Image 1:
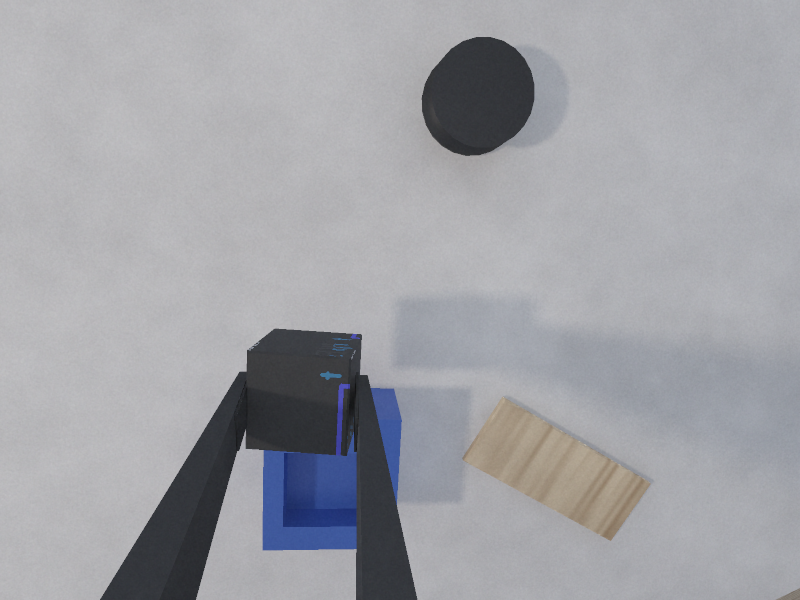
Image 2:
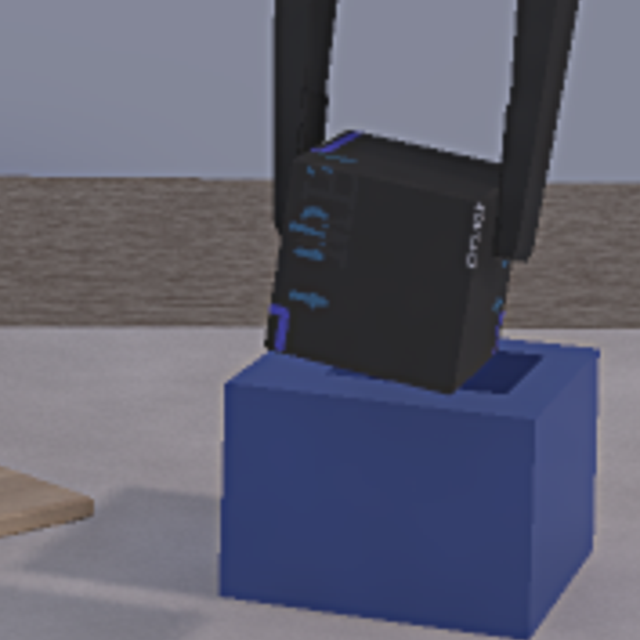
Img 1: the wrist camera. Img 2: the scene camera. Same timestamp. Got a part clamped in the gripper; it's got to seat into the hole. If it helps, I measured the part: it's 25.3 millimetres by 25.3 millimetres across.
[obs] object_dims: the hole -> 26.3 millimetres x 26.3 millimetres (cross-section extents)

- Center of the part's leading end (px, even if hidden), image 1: x=317, y=373
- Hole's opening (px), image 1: x=324, y=490
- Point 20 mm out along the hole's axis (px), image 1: x=320, y=527
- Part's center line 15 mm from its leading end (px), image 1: x=306, y=390
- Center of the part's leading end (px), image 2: x=382, y=352
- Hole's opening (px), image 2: x=436, y=364
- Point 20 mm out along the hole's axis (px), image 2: x=441, y=226
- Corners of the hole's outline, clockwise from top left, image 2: x=324, y=373, x=371, y=336, x=544, y=355, x=506, y=394
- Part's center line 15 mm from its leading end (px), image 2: x=399, y=241
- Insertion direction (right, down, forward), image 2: [-0.03, 1.00, -0.01]
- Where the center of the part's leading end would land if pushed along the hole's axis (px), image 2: x=379, y=437
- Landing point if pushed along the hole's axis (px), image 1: x=319, y=362
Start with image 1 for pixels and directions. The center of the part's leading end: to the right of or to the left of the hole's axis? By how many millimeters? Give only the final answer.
7 mm left
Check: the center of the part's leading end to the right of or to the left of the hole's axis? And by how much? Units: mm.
7 mm left
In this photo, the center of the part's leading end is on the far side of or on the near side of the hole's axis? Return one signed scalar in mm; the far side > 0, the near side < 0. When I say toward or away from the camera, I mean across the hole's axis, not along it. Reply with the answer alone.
-43
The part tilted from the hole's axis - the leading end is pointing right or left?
Right
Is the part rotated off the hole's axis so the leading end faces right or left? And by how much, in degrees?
7 degrees right
